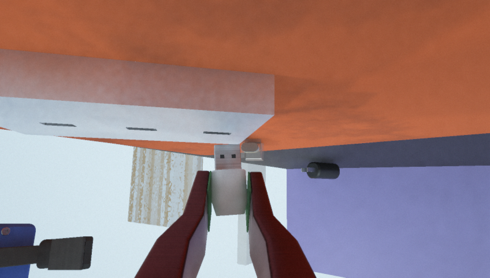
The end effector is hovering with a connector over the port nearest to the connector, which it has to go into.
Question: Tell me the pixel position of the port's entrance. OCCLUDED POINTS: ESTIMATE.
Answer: (217, 133)
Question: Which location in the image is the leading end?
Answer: (226, 145)
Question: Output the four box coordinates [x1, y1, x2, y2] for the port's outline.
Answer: [203, 131, 231, 134]
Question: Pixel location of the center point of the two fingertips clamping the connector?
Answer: (229, 191)
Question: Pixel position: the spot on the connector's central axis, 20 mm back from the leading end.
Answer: (229, 188)
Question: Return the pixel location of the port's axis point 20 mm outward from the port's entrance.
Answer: (215, 176)
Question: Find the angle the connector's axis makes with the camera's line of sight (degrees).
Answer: 78
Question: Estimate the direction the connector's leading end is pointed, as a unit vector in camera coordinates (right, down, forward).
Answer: [-0.06, -0.97, 0.22]
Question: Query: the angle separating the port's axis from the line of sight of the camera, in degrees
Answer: 79
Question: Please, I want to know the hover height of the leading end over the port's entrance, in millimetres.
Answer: 5.1
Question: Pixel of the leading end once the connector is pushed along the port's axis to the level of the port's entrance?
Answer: (227, 134)
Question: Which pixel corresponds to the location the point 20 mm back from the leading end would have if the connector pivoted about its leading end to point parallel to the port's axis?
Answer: (225, 188)
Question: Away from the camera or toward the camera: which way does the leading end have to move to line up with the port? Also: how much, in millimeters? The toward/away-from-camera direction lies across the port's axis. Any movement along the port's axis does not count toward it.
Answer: Unclear from this view: somewhere between 8.0 mm toward and 3.0 mm away. I'd look again from closer, or from another side.
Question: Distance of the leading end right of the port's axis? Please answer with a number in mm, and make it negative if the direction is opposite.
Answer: 4.7
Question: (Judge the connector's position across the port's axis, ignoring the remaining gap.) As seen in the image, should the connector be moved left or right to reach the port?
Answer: Left
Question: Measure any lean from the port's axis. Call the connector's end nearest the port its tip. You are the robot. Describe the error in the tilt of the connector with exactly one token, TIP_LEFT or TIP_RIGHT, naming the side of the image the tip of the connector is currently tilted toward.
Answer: TIP_LEFT
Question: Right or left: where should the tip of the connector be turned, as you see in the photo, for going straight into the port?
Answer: right
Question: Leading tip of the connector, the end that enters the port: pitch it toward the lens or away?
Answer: Toward the lens
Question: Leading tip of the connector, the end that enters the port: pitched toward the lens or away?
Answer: Away
